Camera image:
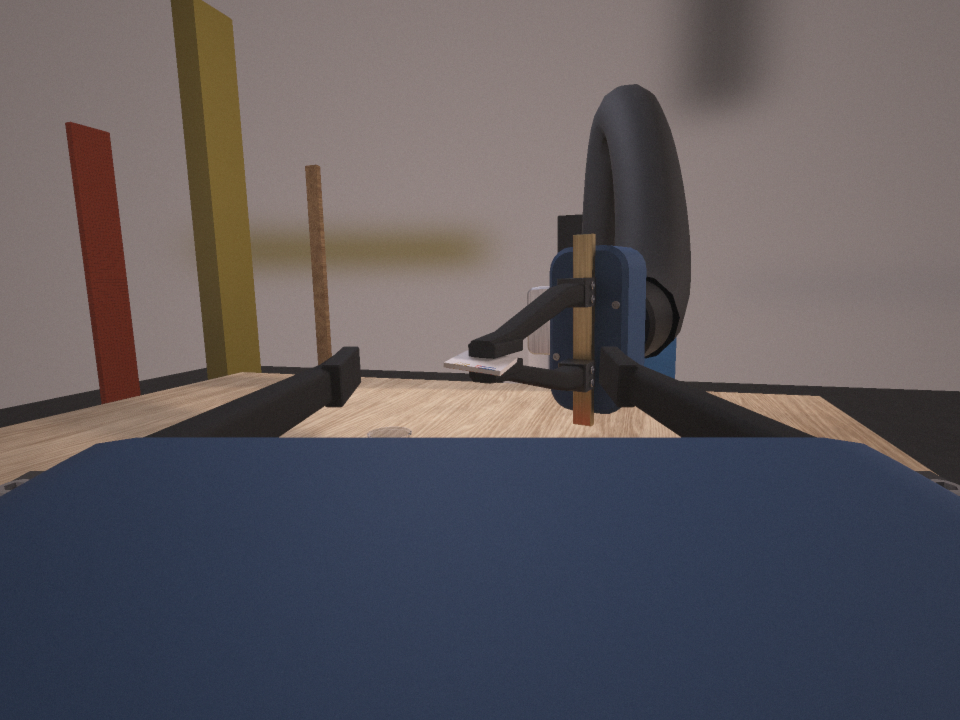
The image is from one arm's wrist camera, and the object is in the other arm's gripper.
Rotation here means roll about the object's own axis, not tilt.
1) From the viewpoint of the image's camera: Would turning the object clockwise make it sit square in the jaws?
no
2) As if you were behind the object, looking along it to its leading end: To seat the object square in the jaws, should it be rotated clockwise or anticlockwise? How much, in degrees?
7° clockwise
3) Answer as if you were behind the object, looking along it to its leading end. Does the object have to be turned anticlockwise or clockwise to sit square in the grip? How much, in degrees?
7° clockwise
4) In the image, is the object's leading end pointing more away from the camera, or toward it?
toward
